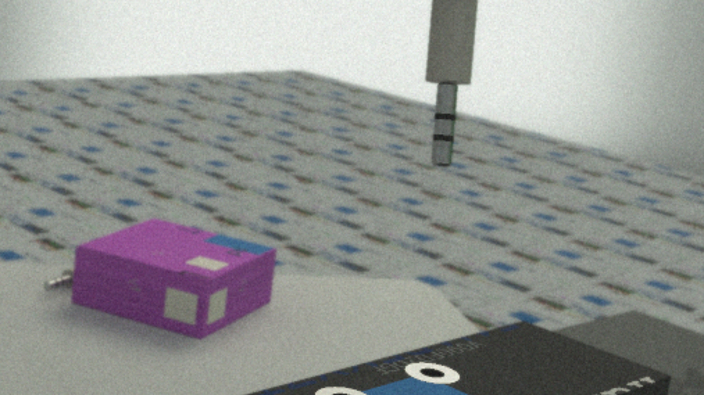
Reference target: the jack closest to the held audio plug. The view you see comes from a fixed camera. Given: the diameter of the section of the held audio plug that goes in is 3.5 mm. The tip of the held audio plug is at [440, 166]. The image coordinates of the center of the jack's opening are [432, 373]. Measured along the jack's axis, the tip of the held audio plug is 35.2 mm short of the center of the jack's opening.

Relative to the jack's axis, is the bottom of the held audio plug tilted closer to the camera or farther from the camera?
closer
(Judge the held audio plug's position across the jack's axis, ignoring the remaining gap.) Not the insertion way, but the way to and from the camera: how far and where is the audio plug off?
2.2 mm too far from the camera
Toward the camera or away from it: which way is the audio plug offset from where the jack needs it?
Away
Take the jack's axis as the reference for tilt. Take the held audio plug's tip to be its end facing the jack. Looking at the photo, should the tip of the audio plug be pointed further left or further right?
It should be pointed further left.
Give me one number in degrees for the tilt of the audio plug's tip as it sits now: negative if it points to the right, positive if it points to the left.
-4°
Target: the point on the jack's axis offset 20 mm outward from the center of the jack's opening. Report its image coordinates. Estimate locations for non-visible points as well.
[449, 261]
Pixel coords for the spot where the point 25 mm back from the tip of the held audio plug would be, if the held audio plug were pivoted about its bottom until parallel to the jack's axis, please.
[463, 16]
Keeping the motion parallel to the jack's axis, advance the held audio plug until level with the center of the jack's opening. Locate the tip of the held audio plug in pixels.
[411, 365]
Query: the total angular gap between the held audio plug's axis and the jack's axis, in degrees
15°
